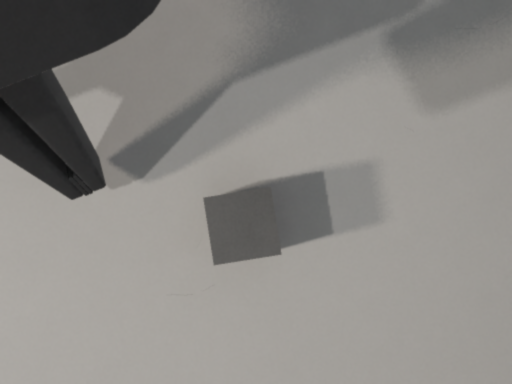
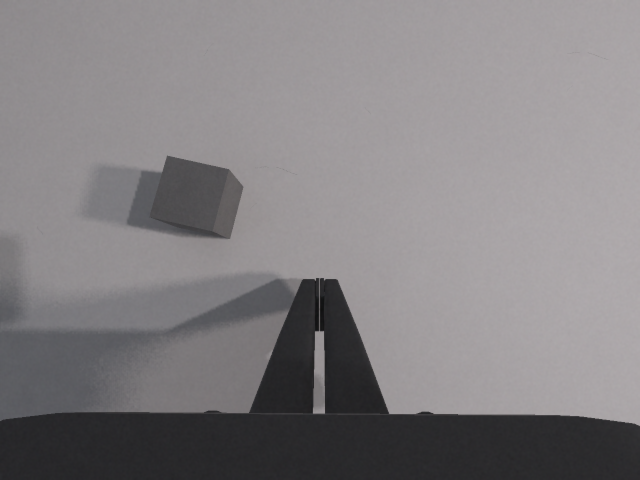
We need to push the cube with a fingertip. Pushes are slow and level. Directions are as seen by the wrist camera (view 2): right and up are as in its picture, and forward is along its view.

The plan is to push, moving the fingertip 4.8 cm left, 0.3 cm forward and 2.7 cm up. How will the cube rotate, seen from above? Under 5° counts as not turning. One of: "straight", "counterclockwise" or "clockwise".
clockwise

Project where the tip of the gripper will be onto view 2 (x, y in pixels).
[206, 229]

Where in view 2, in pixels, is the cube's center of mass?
[200, 200]

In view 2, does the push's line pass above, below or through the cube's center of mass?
Below it

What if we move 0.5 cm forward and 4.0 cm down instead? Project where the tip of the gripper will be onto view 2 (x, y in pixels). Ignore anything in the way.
[319, 385]
